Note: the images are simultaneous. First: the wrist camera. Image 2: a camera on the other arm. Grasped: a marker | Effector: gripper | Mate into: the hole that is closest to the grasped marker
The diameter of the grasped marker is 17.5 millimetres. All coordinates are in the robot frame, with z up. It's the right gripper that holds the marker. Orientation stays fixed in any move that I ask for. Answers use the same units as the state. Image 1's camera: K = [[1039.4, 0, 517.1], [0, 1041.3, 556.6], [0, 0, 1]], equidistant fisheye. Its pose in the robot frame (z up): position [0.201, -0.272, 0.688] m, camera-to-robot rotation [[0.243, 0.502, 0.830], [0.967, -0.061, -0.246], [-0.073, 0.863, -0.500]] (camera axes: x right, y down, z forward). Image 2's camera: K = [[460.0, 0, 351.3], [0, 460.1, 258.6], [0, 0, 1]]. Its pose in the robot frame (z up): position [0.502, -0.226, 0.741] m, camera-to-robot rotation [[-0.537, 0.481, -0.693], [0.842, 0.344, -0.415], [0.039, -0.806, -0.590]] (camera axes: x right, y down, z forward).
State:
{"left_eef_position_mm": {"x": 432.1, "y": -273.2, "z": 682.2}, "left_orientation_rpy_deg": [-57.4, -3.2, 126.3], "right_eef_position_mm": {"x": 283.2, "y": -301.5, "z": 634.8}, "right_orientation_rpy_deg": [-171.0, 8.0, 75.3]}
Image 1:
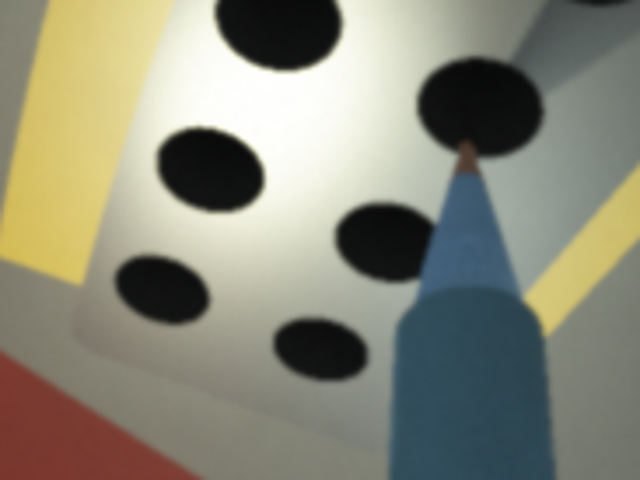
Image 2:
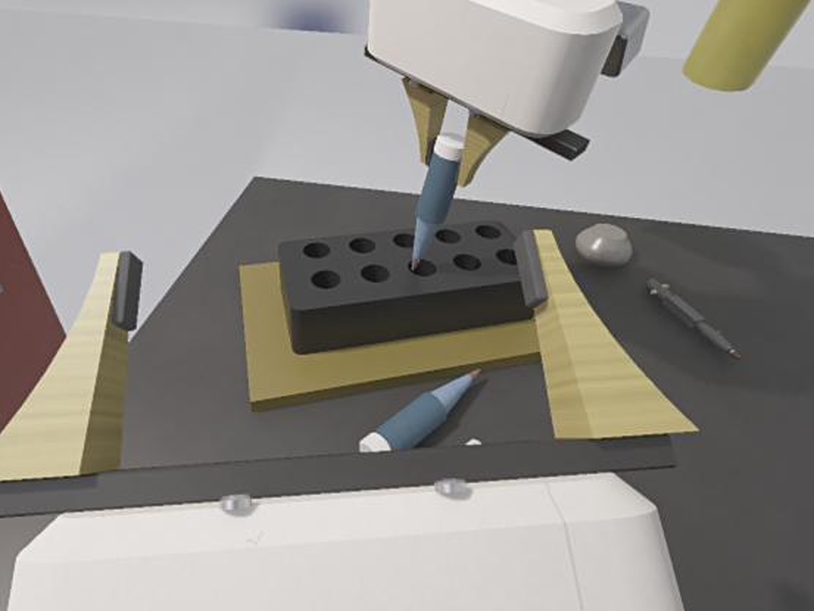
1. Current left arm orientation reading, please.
[-57.4, -3.2, 126.3]
